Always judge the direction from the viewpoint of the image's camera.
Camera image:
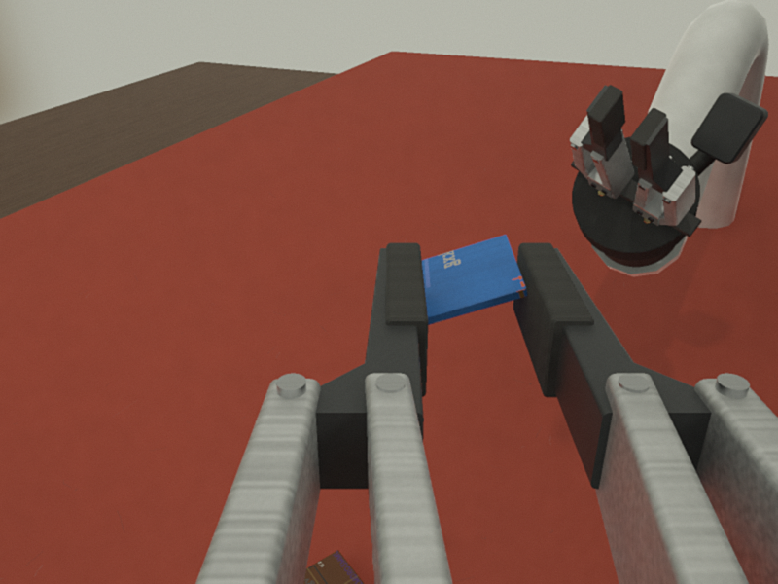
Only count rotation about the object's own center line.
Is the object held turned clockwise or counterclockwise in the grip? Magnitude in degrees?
19° counterclockwise
